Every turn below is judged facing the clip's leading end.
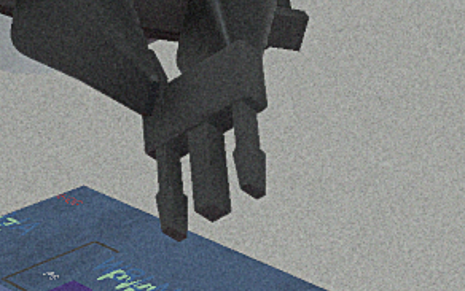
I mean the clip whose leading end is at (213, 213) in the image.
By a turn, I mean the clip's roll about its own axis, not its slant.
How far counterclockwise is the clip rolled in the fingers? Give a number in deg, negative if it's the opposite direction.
-31.2
